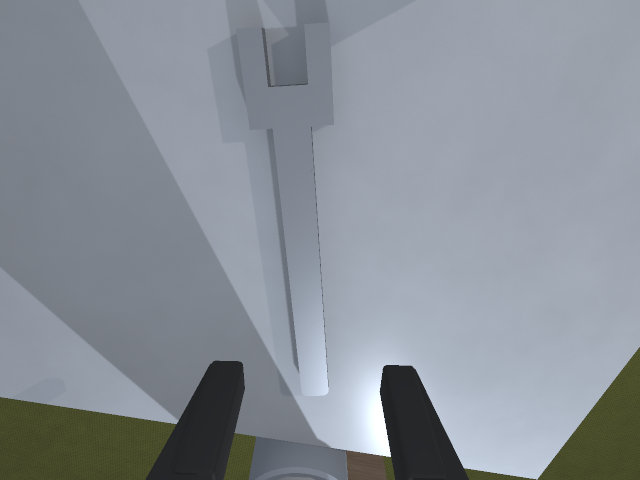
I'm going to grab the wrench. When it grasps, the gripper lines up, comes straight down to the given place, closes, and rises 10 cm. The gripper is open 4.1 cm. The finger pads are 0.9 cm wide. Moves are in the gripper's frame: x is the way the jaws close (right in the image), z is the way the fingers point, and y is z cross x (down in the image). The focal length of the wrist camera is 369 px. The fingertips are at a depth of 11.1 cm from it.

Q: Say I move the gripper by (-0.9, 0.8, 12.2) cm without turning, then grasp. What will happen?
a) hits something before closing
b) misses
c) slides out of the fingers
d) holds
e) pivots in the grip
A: d
